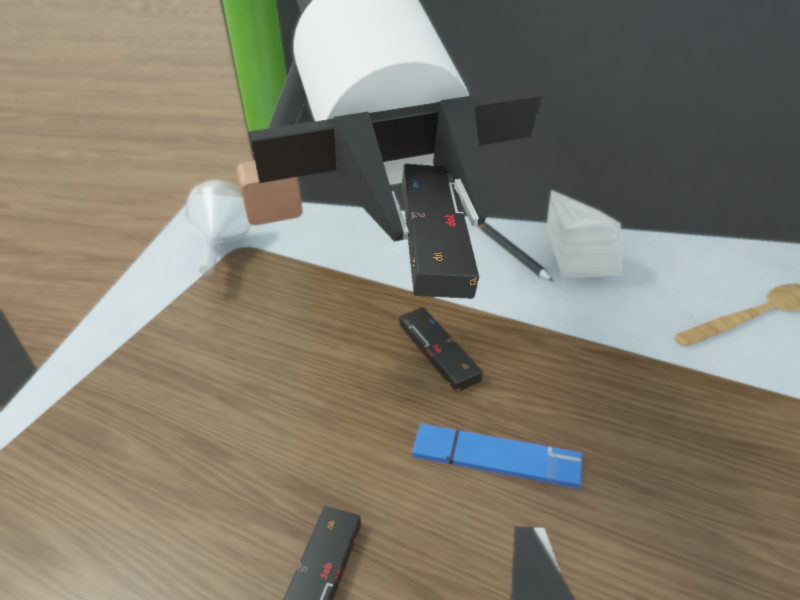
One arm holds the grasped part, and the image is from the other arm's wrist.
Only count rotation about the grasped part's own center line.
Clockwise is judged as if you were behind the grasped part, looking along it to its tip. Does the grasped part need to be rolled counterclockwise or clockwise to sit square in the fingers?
Clockwise

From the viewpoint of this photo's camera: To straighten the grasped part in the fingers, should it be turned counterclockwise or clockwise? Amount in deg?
Counterclockwise, 8°

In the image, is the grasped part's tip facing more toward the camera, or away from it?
Toward

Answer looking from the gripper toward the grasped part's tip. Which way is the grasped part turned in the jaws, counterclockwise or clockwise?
Counterclockwise
